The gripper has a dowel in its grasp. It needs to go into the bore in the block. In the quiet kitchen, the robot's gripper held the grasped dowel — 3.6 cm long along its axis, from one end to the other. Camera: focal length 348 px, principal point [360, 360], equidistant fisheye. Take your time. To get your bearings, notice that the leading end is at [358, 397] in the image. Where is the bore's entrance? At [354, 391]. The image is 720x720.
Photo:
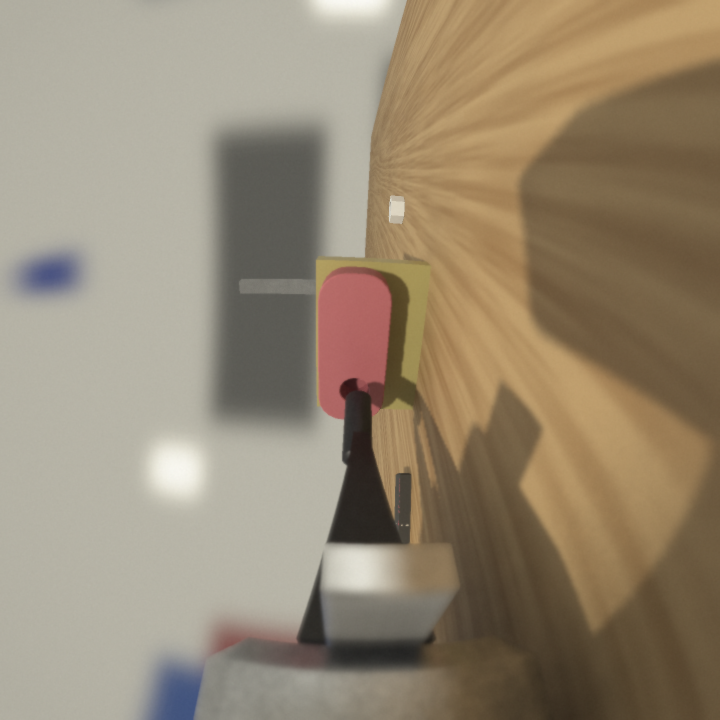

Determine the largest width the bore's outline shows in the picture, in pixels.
29 px
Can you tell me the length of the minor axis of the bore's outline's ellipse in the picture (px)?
24 px
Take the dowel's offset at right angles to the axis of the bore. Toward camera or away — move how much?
2.5 mm away from the camera.
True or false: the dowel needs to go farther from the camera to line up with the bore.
True
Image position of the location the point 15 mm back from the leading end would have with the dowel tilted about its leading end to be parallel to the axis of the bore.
[358, 417]
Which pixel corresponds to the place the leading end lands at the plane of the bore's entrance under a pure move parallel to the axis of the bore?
[358, 386]
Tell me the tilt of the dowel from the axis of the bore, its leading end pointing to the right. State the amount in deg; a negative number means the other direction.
0
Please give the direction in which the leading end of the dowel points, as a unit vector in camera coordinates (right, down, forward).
[0.01, -0.60, 0.80]
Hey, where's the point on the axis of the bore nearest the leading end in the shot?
[354, 402]
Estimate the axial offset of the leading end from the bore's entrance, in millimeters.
9.6 mm
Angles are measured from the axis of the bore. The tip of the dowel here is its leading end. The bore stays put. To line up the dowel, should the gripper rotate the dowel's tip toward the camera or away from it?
Rotate the tip 10° away from the camera.
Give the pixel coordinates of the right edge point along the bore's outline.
[368, 391]
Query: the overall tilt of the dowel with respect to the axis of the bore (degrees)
10 degrees
